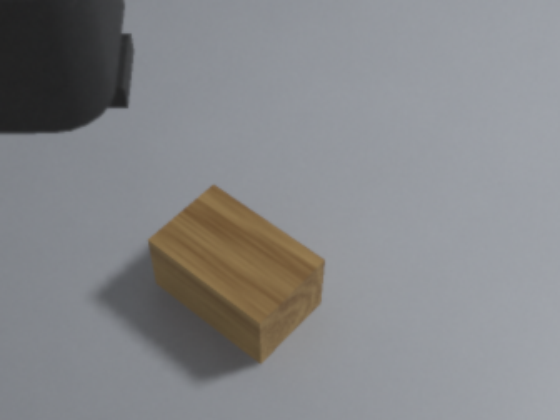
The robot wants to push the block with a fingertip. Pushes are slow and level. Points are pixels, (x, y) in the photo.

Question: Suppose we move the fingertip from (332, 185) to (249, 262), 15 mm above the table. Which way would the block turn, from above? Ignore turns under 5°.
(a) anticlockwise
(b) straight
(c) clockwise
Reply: b
